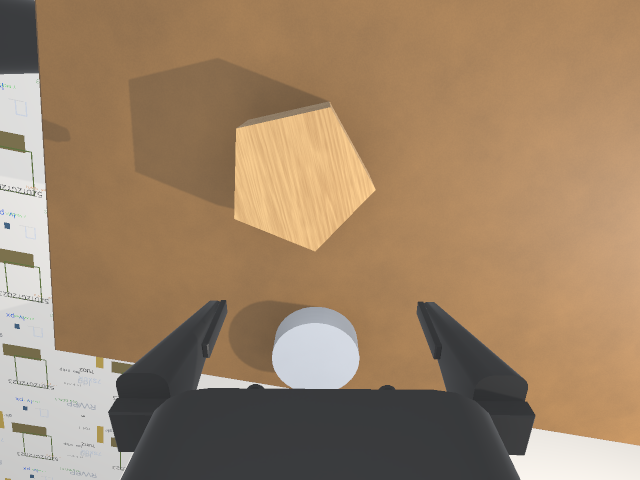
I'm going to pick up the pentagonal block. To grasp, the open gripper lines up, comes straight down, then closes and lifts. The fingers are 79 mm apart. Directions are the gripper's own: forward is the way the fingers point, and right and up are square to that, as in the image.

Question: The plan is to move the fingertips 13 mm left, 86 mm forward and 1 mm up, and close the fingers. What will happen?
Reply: It slips out as the fingers close.

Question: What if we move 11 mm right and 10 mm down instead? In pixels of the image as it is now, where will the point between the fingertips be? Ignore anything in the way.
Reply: (348, 327)

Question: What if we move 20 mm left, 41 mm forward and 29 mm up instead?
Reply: (280, 209)

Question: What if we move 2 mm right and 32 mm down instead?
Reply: (326, 367)
